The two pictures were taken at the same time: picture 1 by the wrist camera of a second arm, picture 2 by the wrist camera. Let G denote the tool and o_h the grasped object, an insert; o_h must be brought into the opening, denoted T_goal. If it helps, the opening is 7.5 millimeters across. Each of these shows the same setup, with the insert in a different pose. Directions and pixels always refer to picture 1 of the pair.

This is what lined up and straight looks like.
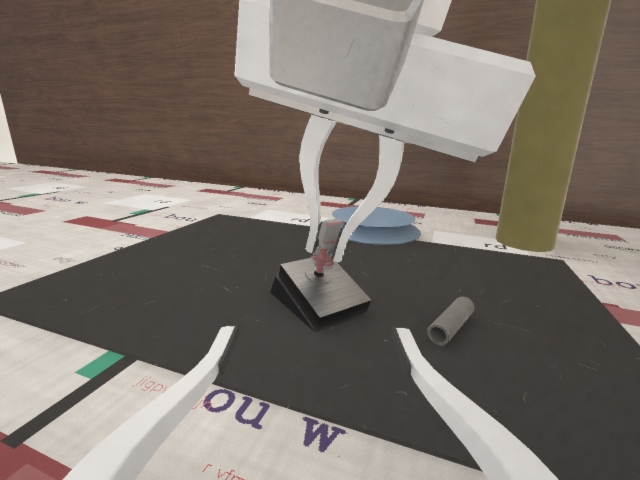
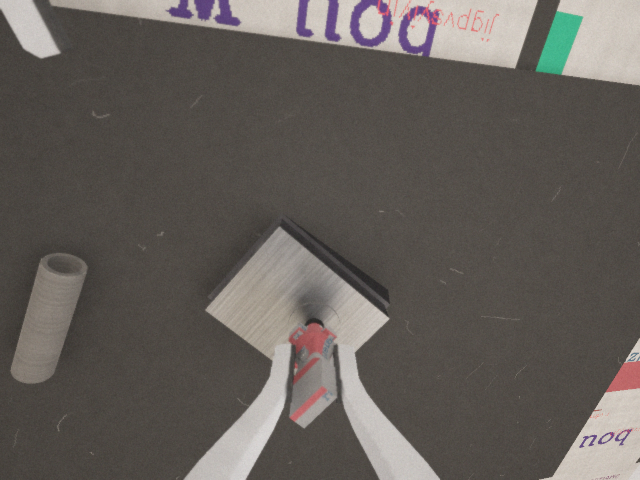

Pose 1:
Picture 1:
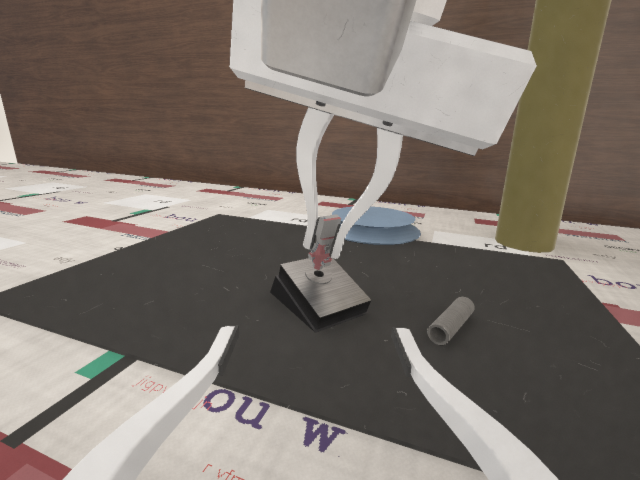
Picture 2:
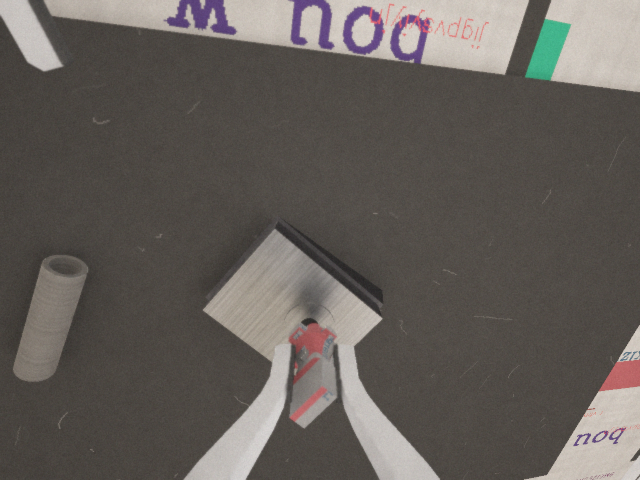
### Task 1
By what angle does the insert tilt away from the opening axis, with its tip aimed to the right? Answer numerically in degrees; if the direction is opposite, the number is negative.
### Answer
0

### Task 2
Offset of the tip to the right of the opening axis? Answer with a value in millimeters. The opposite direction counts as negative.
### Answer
-2.2

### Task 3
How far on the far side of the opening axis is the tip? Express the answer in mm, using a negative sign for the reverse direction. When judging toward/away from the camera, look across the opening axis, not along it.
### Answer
-1.5

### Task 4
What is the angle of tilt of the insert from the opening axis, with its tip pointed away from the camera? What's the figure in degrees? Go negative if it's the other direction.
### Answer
0

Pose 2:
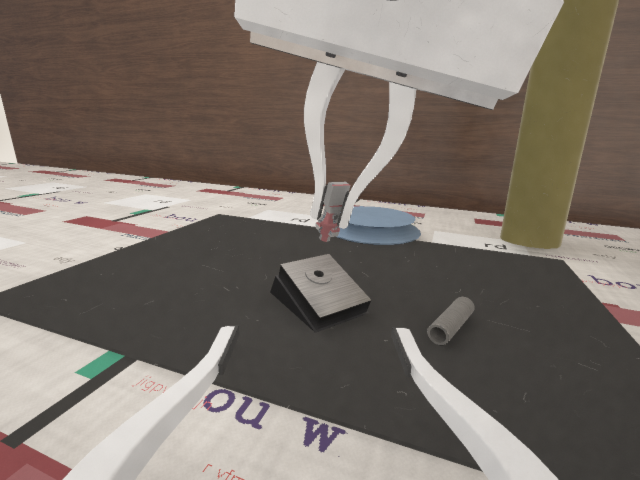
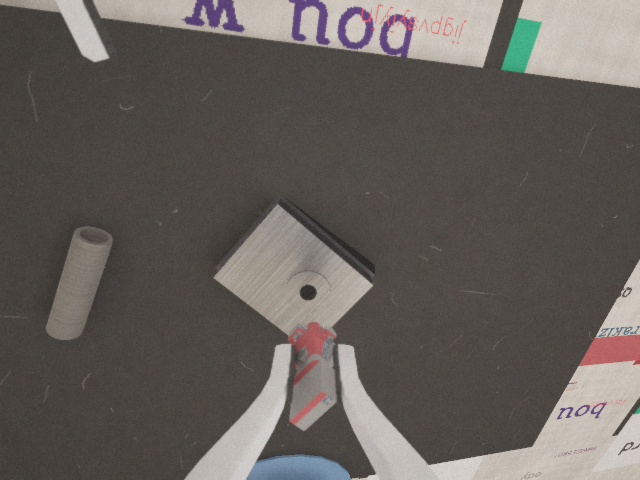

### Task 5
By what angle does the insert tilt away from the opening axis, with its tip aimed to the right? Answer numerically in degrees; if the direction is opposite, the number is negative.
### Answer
0

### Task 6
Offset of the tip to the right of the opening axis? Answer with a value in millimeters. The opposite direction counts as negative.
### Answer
-2.5

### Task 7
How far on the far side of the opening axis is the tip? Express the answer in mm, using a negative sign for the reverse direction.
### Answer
2.3

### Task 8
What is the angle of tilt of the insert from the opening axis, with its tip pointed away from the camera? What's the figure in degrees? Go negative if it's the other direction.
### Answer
-2
